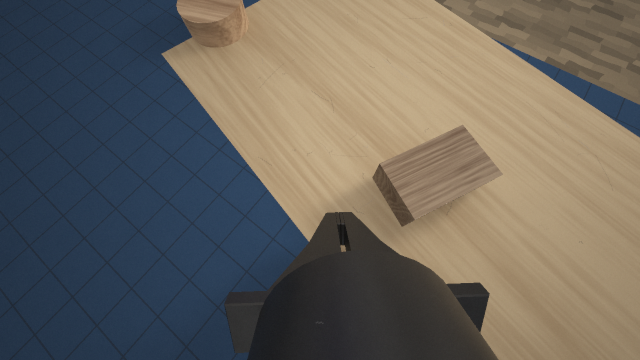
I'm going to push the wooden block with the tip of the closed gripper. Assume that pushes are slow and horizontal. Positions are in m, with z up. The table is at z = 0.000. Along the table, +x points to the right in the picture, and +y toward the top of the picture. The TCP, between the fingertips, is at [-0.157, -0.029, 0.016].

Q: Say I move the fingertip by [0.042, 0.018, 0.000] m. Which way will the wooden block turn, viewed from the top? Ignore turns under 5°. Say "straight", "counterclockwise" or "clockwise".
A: straight

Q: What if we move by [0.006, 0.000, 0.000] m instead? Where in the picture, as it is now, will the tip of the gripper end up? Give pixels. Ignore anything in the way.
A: [348, 222]

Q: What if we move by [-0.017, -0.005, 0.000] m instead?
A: [311, 229]

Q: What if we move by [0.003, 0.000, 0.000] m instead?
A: [344, 222]
